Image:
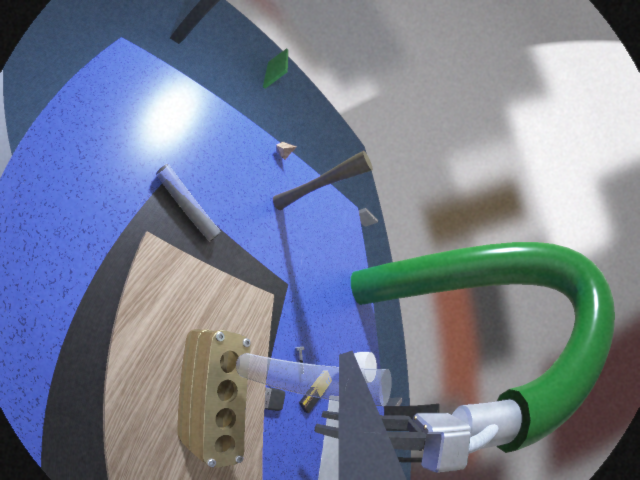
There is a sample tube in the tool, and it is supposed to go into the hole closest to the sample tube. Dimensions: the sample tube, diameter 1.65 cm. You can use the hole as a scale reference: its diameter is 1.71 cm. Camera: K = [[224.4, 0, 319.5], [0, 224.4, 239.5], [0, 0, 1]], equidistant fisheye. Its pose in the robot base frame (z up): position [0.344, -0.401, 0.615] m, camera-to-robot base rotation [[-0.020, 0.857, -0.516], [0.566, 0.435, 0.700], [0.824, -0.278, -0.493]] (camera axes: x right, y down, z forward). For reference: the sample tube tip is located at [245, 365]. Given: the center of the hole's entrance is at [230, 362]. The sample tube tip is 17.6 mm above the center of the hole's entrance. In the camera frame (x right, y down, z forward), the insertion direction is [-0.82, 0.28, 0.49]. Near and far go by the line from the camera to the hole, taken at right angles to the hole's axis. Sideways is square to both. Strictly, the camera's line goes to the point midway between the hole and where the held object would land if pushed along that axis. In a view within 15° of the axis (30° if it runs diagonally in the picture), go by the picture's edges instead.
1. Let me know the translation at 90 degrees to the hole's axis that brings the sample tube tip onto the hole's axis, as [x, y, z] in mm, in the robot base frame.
[0.0, 0.0, 0.0]
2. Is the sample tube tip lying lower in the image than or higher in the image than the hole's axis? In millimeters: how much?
0.0 mm
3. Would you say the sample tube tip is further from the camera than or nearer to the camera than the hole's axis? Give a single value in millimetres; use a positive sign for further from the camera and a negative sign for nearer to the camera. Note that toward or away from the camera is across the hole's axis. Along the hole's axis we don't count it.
0.0
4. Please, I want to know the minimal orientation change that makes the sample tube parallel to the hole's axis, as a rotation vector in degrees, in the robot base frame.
[1, -4, 0]
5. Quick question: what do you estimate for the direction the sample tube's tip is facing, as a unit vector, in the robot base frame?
[-0.07, -0.02, -1.00]
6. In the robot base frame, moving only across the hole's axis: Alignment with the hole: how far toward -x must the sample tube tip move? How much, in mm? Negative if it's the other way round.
0.0
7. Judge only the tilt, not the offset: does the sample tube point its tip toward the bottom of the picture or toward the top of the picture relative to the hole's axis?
Up
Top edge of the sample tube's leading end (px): [247, 354]
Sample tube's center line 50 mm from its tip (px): [308, 379]
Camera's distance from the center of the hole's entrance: 16.7 cm
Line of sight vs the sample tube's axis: 39°
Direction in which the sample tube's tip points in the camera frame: [-0.83, 0.21, 0.51]
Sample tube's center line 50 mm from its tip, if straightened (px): [307, 373]
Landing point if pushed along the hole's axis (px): [230, 362]
